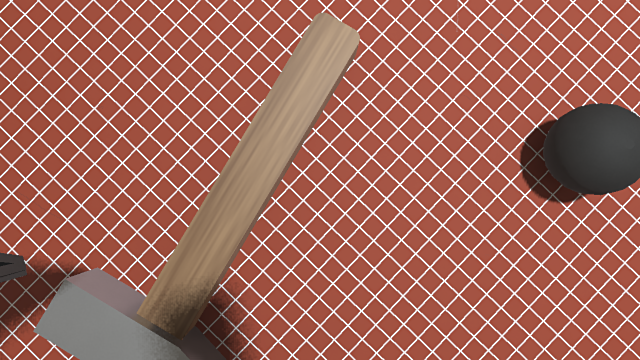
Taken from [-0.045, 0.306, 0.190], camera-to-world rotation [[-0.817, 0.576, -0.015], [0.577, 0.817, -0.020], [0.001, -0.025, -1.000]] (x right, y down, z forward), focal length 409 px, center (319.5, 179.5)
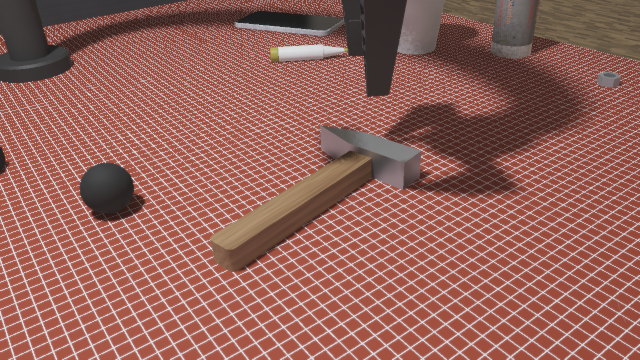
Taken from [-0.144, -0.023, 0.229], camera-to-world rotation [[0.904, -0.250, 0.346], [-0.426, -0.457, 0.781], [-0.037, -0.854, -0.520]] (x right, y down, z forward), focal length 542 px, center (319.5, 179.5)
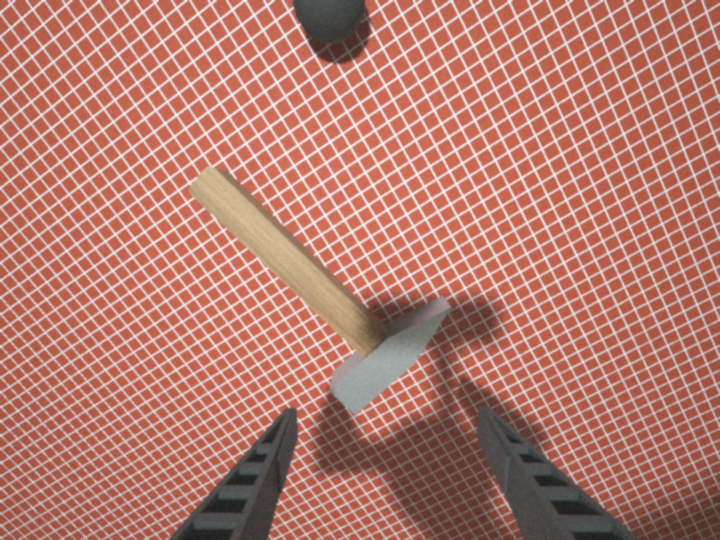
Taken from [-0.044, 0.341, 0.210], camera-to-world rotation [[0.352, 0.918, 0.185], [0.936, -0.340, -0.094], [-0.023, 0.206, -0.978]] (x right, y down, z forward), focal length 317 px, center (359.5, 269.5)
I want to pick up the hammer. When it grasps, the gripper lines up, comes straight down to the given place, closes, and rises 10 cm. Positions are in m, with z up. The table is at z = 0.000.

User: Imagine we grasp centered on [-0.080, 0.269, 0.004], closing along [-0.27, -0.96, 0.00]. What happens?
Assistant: It swings in the fingers, since they grip too far from its center of mass.
